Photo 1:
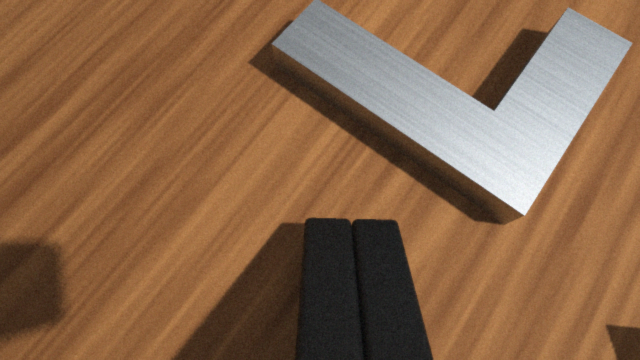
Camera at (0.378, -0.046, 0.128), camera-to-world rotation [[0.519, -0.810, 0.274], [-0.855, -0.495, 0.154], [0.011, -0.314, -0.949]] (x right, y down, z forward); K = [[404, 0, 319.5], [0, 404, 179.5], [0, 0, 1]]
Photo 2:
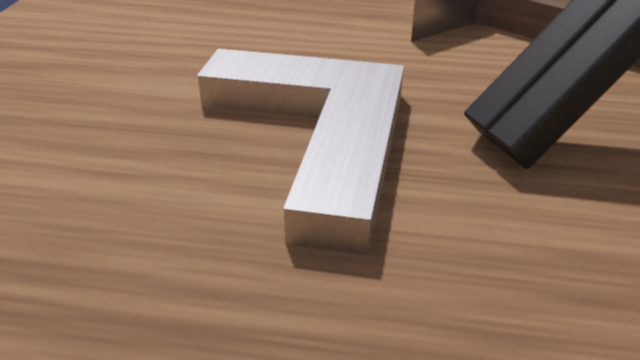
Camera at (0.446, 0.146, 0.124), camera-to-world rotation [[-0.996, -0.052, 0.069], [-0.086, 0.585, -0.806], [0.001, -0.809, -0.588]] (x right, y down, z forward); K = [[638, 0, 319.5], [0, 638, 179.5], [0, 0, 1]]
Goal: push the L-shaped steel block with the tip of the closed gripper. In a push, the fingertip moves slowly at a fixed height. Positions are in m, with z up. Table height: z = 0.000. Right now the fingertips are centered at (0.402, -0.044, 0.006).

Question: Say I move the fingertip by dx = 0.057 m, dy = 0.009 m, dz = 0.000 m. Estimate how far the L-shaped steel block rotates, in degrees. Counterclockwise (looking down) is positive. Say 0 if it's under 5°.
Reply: -15

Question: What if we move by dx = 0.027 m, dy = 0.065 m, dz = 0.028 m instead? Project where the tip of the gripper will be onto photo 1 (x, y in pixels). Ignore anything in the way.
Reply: (206, 20)

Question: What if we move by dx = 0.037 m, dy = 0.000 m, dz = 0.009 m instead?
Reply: (412, 128)
